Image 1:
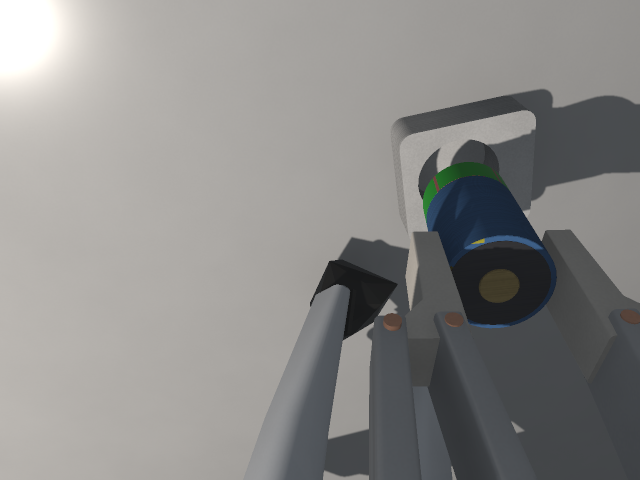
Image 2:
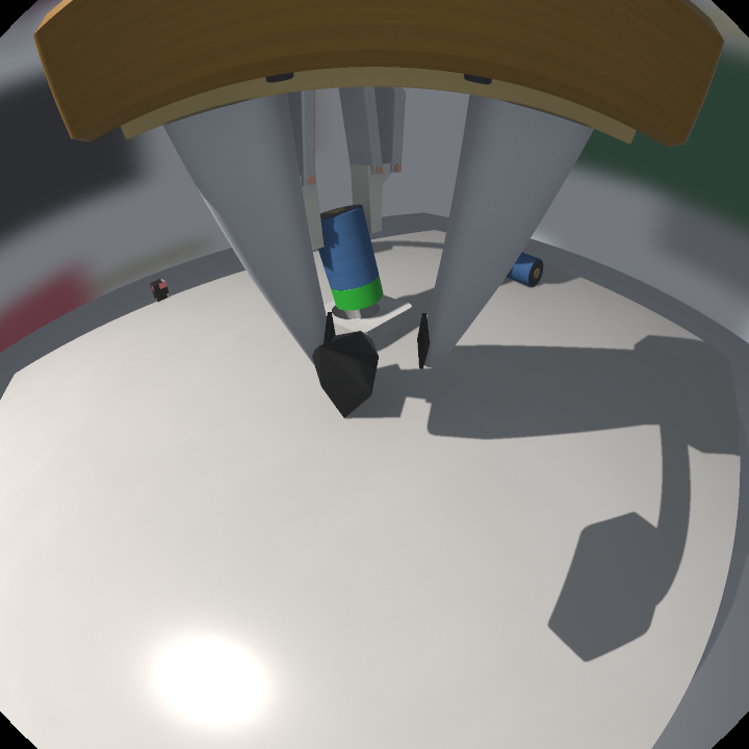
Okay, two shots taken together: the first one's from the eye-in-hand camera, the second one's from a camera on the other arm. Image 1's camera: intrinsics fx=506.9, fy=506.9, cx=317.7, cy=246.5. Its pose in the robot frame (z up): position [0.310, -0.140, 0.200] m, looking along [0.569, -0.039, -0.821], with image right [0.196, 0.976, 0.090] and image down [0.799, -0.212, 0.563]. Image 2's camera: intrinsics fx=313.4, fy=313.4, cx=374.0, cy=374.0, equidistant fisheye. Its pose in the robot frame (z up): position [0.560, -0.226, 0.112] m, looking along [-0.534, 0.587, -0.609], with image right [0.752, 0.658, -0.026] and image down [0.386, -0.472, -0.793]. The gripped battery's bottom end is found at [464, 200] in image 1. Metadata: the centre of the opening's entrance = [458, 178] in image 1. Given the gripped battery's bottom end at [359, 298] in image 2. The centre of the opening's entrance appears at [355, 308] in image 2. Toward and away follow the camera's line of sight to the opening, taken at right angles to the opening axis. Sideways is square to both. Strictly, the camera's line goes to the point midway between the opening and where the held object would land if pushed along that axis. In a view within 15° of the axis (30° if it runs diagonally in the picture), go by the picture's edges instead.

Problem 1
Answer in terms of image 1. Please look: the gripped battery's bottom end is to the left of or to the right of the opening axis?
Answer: Left

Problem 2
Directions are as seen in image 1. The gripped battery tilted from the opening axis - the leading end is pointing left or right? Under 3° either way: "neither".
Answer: Right

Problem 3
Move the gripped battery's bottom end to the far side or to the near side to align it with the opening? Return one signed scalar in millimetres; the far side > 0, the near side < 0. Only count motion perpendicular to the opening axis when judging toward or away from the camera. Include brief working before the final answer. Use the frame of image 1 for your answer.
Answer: Image 1: leading end at [464, 200], opening at [458, 178]
Image 2: leading end at [359, 298], opening at [355, 308]
Let g be the gap along the axis, d the offset away from image 1's camera, and s the offset to the right in image 1
s ≈ -3.2 mm
In image 1 it looks 8.7 mm out along the axis: 0.55 g + 0.83 d + 0.01 s = 8.7
In image 2 it looks 6.6 mm out along the axis: 0.9 g - 0.14 d + 0.4 s = 6.6
Solving: g = 9.4 mm, d = 4.3 mm
Answer: -4.3

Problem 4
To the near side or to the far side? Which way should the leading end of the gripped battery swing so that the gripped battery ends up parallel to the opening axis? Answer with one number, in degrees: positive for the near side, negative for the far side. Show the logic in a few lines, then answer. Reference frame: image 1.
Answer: Leading end at [464, 200]
50 mm back along its center line: [490, 265]
If it were straight, that would be at [515, 277]
The difference has a component of 20.3 px to the near side
At about 2.32 px/mm, that's 20.3 / 2.32 = 8.8 mm
Its back end leans asin(8.8 / 50) = 10° that way, so its leading end points to the far side
Answer: 10

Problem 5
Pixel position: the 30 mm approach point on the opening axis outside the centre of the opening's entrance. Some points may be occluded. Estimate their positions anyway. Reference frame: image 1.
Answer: [485, 215]

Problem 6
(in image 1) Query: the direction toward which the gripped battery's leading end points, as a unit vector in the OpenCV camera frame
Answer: [0.08, -0.49, 0.87]

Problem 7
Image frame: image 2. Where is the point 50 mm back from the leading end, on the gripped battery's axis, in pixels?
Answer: [340, 228]

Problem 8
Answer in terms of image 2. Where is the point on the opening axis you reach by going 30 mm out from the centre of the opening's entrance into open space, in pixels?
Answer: [353, 268]

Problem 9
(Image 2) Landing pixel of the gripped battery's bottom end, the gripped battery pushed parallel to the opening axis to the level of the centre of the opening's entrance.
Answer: [360, 311]

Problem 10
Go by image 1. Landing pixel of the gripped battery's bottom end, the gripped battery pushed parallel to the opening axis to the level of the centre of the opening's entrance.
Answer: [456, 189]
